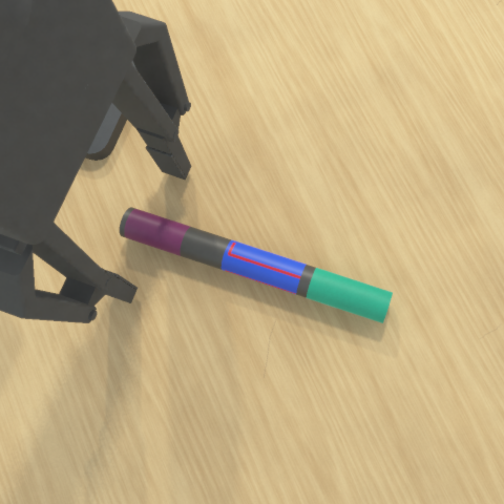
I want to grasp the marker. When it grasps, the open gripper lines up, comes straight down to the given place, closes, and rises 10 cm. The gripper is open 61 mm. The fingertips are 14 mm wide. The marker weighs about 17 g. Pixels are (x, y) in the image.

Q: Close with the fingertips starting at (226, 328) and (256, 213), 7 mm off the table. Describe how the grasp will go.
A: It's held firmly, and lifts cleanly.
